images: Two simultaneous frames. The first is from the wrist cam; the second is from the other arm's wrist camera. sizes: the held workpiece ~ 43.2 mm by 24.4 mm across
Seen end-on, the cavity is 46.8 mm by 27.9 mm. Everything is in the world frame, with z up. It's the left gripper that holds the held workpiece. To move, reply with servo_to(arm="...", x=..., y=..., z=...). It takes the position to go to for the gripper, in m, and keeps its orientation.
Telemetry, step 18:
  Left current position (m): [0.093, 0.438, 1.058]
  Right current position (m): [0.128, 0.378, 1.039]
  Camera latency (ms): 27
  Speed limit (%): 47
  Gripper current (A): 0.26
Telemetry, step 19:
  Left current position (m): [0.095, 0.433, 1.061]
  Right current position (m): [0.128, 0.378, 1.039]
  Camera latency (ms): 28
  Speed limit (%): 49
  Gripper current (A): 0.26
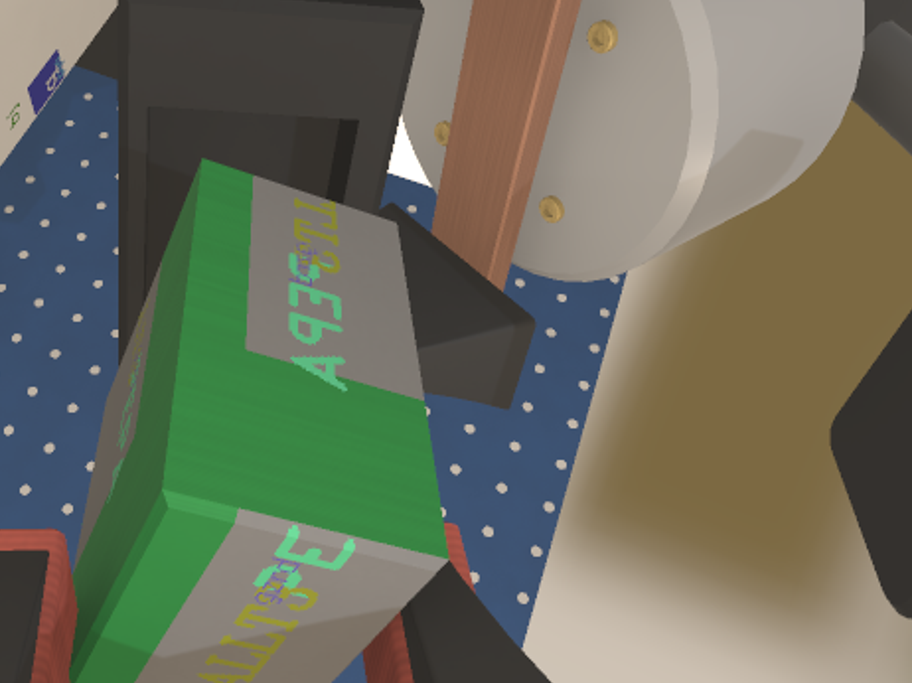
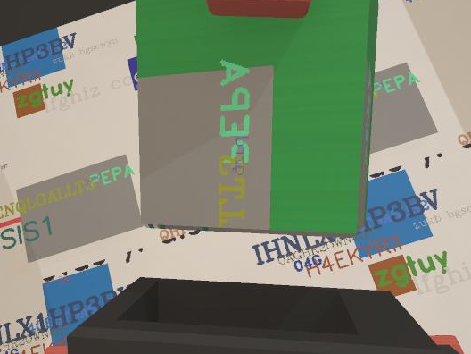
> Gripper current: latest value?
0.26 A
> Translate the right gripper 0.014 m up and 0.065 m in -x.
servo_to(arm="right", x=0.063, y=0.378, z=1.053)
